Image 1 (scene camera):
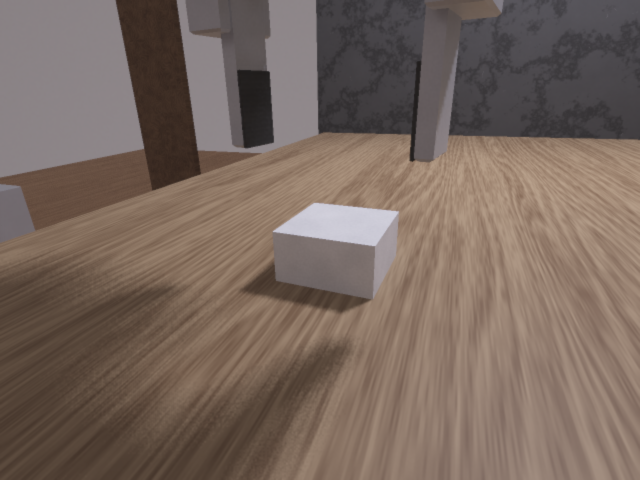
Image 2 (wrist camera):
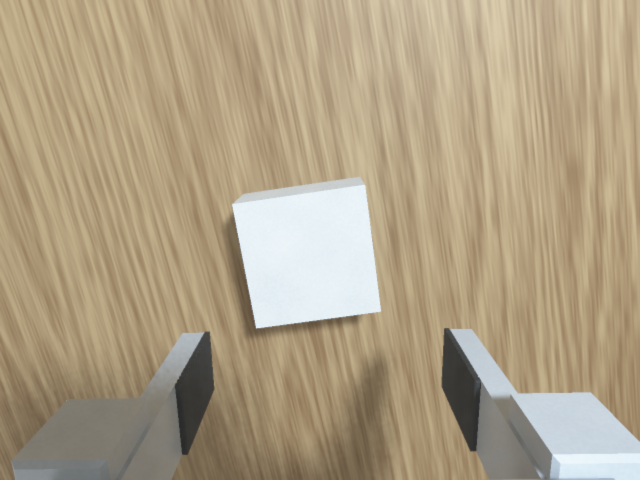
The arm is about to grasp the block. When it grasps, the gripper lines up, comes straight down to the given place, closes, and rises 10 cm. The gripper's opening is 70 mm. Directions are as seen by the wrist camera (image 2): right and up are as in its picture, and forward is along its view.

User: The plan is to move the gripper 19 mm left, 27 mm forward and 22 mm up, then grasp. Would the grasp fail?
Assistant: Yes.

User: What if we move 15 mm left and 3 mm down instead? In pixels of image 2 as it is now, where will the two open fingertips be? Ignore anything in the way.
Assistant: (164, 370) and (393, 367)

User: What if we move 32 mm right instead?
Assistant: (317, 360) and (547, 357)
